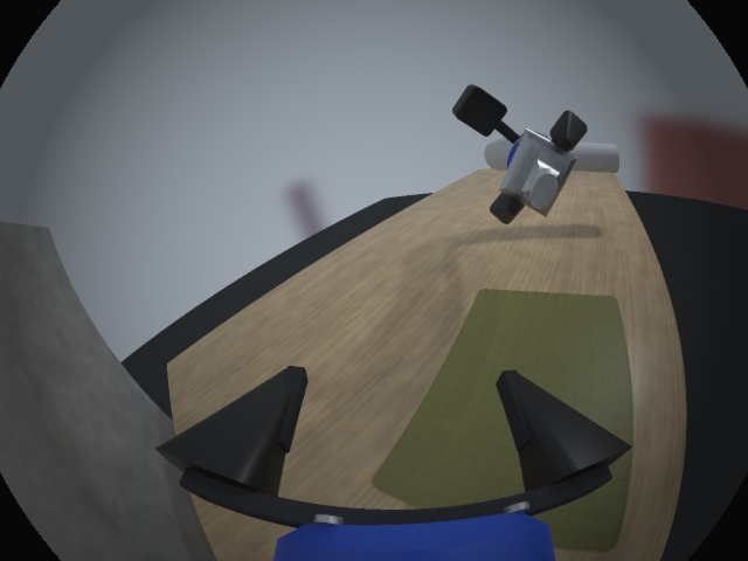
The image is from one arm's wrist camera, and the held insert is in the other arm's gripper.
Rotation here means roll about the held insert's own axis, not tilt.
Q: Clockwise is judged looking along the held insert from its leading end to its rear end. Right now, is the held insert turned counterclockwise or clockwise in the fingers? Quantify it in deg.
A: Counterclockwise, 12.5°

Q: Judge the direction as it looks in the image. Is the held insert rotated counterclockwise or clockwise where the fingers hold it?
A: Counterclockwise

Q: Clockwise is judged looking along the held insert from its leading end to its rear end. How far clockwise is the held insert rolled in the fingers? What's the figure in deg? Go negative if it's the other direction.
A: -12.5

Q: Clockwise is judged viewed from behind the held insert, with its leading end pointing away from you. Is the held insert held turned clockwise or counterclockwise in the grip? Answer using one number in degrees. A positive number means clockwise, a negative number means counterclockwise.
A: 12.5
